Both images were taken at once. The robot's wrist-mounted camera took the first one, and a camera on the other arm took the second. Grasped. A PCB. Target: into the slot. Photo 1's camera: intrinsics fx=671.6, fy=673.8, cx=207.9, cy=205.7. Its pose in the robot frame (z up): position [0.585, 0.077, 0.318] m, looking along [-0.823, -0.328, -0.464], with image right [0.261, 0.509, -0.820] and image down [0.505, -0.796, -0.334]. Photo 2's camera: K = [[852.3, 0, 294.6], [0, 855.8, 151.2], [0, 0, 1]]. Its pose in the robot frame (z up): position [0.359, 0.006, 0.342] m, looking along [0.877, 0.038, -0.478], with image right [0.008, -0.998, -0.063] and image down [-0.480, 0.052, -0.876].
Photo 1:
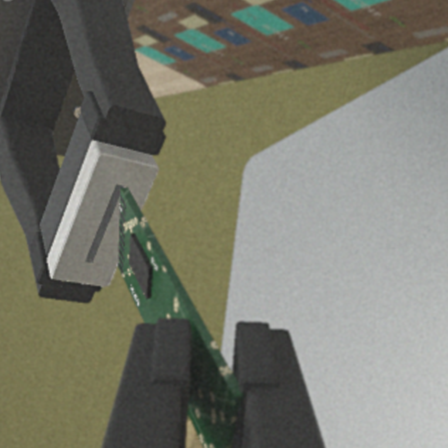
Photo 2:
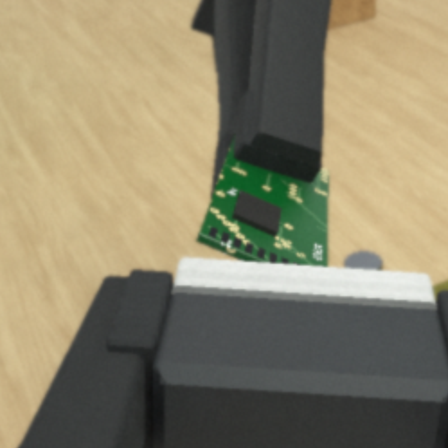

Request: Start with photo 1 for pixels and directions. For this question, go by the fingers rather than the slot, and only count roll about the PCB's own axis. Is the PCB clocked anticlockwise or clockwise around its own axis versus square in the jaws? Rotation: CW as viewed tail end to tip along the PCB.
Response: clockwise
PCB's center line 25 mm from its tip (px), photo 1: [163, 308]
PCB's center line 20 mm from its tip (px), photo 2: [270, 215]
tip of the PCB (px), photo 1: [122, 228]
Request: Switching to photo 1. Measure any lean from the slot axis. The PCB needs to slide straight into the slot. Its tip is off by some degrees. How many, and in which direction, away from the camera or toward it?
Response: 6 degrees, toward the camera.
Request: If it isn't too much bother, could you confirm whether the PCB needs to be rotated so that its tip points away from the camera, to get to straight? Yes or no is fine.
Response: Yes
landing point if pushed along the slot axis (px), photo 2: [258, 305]
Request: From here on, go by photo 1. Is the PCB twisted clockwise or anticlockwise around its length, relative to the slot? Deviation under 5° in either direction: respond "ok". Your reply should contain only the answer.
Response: anticlockwise
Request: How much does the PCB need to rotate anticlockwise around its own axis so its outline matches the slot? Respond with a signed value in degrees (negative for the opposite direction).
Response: -20
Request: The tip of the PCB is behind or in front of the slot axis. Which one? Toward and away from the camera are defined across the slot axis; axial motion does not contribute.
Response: in front
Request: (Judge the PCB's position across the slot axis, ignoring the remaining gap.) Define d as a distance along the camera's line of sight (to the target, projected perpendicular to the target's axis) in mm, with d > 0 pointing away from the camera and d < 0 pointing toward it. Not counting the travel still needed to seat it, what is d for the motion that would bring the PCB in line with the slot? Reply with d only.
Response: 4.9
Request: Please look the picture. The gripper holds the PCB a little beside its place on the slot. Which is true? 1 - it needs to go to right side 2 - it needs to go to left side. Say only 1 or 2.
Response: 2
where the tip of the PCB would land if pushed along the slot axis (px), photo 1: [112, 202]
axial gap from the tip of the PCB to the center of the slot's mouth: 10.4 mm
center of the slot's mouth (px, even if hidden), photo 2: [301, 308]
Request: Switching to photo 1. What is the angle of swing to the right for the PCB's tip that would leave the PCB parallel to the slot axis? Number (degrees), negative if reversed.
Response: 4
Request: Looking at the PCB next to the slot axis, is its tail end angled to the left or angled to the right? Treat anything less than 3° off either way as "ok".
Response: right
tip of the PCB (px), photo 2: [262, 265]
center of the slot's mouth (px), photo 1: [103, 224]
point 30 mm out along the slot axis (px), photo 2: [302, 206]
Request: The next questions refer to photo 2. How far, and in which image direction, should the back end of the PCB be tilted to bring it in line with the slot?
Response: 2° to the left
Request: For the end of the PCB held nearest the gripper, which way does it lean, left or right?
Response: right
